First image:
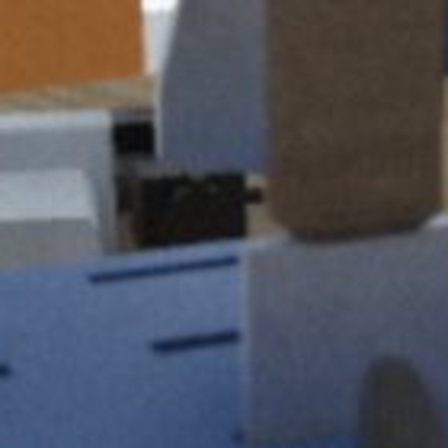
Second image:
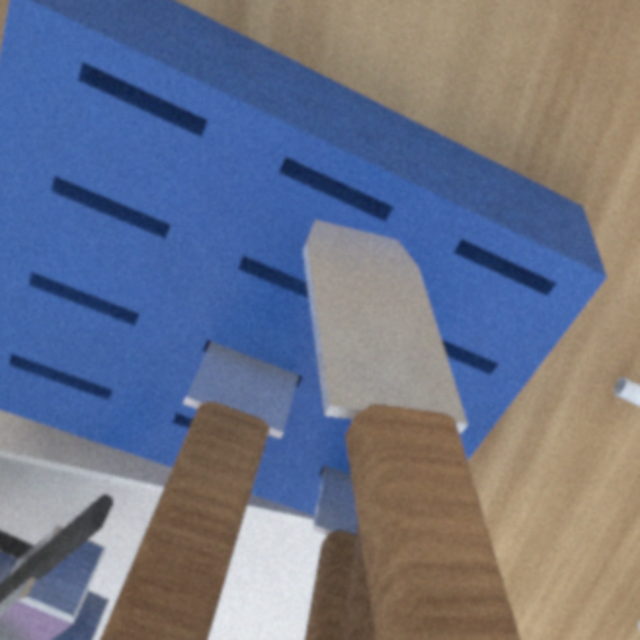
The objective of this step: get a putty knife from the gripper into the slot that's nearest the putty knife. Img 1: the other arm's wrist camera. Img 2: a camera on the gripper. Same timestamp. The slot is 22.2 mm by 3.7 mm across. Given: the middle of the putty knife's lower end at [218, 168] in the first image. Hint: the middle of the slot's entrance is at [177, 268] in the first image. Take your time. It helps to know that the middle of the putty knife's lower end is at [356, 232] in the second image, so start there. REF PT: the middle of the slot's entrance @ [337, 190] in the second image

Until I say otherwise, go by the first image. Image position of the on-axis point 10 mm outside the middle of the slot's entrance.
[175, 188]
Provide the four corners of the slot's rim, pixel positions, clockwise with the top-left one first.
[84, 275], [256, 253], [268, 261], [93, 284]
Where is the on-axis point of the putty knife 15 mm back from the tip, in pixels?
[247, 46]
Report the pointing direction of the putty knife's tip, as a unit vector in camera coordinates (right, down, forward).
[-0.22, 0.96, 0.15]
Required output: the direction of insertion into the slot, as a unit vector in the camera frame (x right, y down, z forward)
[0.03, 0.98, 0.21]
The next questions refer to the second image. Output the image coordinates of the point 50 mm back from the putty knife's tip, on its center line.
[407, 455]
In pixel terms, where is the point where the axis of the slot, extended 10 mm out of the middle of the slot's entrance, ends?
[329, 213]
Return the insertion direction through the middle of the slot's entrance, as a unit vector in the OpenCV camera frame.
[0.00, -0.56, 0.83]
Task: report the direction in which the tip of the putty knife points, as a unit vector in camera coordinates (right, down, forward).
[-0.22, -0.66, 0.72]
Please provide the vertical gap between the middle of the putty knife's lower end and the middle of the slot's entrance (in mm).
11.9 mm
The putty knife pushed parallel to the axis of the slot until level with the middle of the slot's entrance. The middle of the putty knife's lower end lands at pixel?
[363, 202]
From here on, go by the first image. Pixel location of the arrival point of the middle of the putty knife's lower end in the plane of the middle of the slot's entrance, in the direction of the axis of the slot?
[220, 263]
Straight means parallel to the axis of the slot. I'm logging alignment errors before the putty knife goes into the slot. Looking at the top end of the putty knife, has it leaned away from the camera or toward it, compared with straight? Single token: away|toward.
away
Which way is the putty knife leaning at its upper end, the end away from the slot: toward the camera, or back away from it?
Back away from it
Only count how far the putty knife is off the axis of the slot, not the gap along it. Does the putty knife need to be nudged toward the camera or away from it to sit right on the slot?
Toward it
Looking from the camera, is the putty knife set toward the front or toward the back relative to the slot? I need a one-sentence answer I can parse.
It is set toward the back.
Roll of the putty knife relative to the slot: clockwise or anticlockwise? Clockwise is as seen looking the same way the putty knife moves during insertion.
anticlockwise
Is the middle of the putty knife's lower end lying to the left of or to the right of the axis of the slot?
right
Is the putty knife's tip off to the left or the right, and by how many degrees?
The left, 15°
